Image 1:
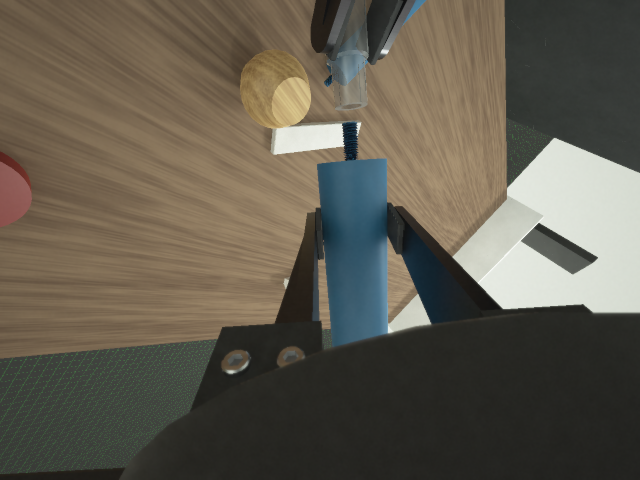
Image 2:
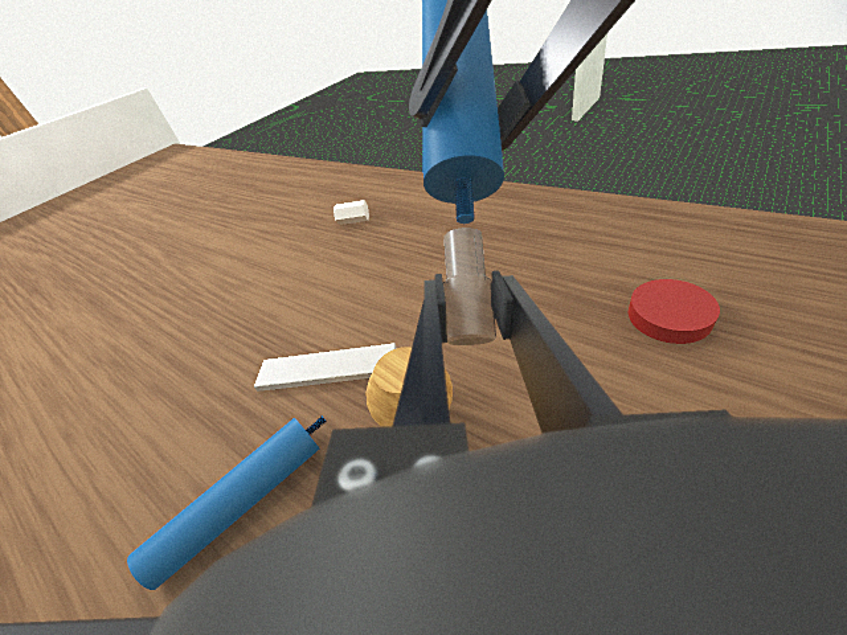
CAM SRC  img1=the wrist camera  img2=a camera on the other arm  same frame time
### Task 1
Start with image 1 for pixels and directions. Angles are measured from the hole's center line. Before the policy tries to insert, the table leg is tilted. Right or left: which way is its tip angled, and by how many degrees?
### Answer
Right, 2 degrees
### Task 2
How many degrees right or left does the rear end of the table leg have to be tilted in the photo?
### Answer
2° right.
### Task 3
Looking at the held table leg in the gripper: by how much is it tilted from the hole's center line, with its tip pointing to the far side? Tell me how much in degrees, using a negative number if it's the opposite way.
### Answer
0
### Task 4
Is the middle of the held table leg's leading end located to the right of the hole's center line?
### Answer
no
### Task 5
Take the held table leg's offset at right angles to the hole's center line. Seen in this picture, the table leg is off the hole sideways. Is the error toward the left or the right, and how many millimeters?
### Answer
Toward the left, 1.0 mm
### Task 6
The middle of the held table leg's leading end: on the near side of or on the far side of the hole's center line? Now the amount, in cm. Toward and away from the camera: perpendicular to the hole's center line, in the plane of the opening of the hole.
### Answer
0.08 cm to the near side
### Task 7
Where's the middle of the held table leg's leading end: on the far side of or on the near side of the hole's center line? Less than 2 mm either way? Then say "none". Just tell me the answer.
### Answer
none
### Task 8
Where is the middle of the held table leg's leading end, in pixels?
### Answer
(349, 123)
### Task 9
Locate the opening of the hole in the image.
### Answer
(351, 106)
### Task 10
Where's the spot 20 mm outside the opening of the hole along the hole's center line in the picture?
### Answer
(355, 162)
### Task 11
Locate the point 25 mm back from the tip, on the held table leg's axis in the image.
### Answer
(352, 191)
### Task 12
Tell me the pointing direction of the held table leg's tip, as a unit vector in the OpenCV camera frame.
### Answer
[-0.07, -0.97, -0.23]
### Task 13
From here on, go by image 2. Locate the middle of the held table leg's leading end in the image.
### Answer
(465, 219)
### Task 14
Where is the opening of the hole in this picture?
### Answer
(462, 236)
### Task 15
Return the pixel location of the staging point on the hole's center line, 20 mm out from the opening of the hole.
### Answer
(458, 180)
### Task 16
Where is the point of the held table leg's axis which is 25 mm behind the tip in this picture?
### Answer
(461, 152)
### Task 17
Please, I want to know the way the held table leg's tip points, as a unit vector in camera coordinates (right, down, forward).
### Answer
[0.02, 0.97, -0.25]
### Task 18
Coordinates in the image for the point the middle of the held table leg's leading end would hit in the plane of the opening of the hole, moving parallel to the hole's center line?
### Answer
(466, 236)
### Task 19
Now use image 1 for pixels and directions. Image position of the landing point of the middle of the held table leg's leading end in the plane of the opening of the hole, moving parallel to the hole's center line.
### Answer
(348, 106)
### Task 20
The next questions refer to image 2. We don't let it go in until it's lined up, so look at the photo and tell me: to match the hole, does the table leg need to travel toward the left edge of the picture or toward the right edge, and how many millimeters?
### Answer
Toward the left edge, 1.2 mm
